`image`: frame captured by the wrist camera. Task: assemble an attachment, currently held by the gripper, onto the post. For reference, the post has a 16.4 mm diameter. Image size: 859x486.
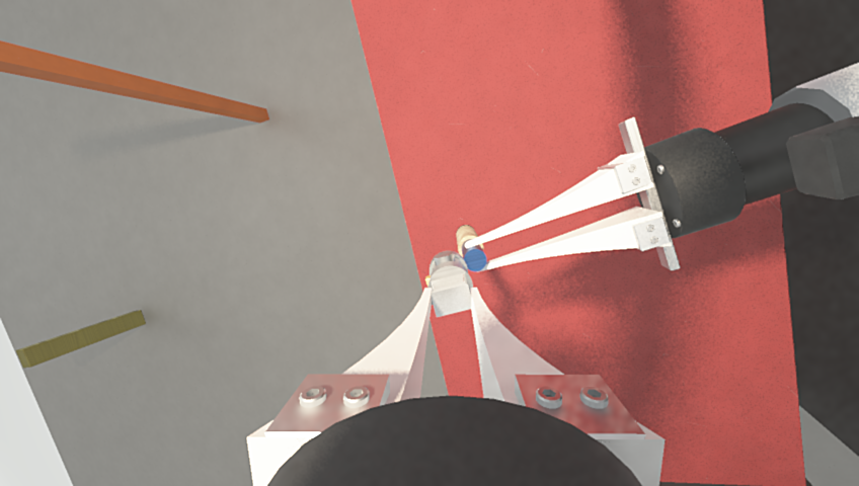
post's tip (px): (475, 260)
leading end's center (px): (448, 268)
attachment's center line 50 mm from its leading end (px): (450, 291)
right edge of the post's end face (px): (486, 260)
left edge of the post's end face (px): (463, 260)
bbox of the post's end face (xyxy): [463, 249, 486, 271]
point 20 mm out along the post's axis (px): (477, 267)
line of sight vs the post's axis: 13 degrees
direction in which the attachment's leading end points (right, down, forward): [-0.01, -0.17, 0.98]
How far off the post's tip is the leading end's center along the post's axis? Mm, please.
Can't tell exactly when looking along the axis: roughly 0 to 13 mm. A look from the side would settle it.
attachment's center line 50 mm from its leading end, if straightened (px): (447, 290)
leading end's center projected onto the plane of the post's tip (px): (448, 267)
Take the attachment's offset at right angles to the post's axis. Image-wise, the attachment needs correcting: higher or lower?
Higher
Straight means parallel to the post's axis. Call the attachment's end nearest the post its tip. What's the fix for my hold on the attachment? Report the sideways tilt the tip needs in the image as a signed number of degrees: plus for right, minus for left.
2°
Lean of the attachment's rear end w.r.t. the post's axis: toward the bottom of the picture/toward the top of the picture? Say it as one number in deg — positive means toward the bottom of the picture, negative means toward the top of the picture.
1
